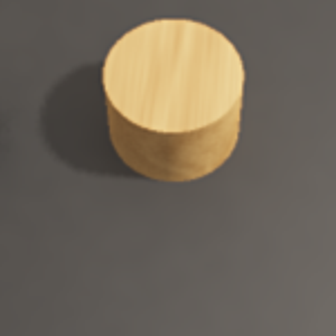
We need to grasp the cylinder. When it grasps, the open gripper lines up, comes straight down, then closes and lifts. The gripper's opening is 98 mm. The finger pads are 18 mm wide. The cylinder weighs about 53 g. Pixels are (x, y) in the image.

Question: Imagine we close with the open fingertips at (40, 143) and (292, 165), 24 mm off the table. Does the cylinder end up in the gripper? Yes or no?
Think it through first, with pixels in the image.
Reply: Way in: clear.
The fingers overlap it by 13 mm from their tips.
They meet a corner or a slope.
That's too steep for friction to hold.
Answer: No
